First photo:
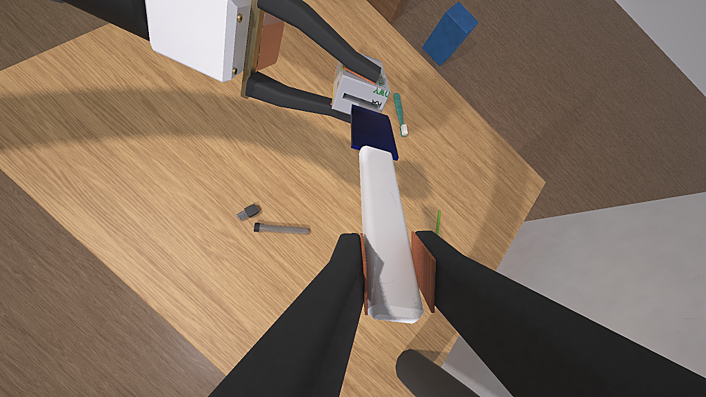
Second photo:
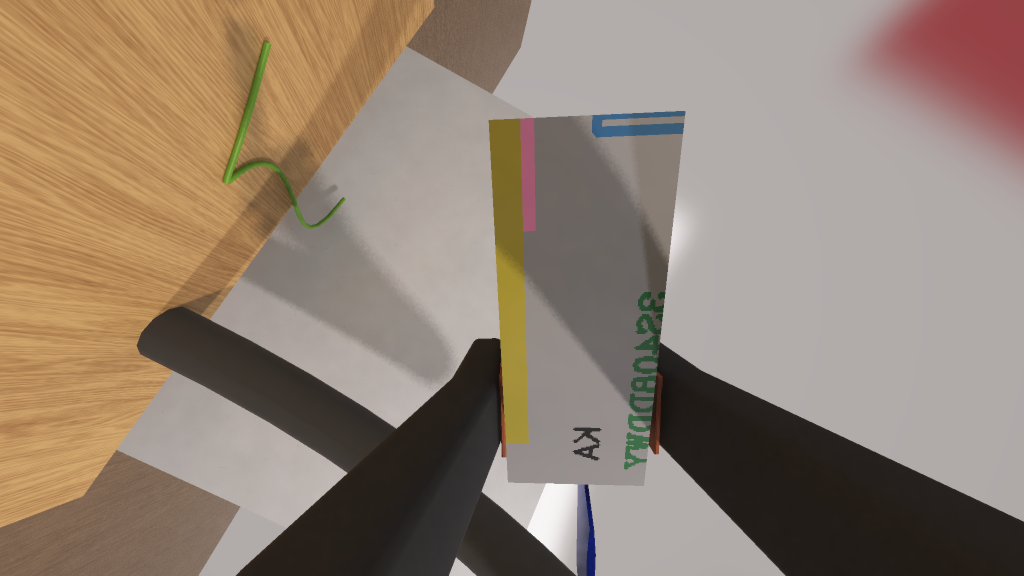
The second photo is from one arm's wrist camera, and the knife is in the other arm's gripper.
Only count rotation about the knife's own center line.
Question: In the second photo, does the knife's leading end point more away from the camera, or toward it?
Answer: Toward
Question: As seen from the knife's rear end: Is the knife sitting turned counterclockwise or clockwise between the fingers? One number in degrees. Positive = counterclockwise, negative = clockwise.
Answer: -20
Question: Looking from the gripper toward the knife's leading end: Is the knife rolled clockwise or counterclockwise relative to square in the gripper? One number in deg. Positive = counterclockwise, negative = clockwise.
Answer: -20
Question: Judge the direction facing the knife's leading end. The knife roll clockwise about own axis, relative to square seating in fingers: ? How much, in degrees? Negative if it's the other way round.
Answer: -20
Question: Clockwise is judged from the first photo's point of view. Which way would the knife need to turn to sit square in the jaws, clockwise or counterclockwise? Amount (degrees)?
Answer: 20° counterclockwise
